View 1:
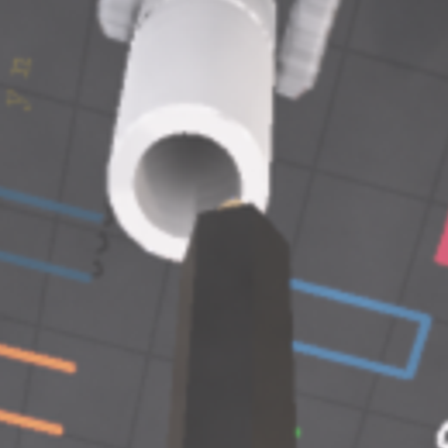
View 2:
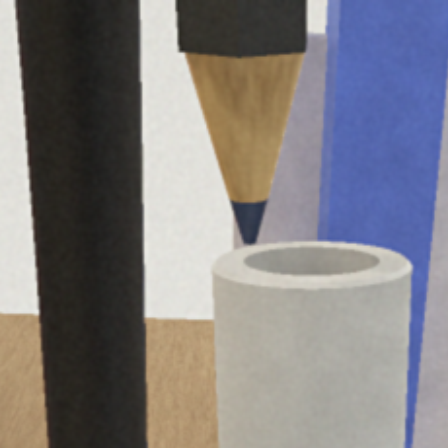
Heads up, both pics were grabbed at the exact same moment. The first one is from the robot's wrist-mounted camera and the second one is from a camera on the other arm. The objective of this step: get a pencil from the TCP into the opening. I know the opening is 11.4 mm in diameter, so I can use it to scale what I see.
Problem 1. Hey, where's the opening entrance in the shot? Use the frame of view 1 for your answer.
(188, 186)

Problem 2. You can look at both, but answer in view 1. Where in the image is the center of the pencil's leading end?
(236, 202)

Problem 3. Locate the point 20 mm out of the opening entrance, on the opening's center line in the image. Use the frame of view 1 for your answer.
(177, 275)

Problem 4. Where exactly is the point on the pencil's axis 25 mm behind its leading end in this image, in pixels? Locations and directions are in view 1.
(234, 294)

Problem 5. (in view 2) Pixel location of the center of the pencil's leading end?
(249, 243)

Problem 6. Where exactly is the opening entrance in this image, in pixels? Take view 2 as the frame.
(311, 260)

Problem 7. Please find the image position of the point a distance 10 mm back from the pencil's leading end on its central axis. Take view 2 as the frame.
(246, 112)

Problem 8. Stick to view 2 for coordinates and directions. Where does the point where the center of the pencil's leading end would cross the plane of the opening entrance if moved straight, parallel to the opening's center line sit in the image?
(250, 262)

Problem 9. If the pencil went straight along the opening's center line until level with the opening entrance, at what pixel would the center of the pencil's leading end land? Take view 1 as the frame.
(236, 196)

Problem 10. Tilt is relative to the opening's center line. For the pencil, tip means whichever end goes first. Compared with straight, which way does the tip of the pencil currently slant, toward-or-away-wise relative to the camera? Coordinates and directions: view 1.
Away from the camera

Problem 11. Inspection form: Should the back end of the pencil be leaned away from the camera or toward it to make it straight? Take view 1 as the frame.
The back end should be leaned 5° away from the camera.

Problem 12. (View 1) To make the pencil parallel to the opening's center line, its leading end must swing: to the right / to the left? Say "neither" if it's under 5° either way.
neither

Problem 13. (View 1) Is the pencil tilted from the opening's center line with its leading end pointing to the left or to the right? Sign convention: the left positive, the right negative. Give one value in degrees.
1

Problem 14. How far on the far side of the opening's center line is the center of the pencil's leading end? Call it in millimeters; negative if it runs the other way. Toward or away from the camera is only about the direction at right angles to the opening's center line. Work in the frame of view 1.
0.4

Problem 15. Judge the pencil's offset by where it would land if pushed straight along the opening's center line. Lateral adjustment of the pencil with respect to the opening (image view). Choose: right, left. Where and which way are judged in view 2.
Right

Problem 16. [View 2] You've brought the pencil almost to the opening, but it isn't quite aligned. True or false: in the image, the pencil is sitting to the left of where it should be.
True
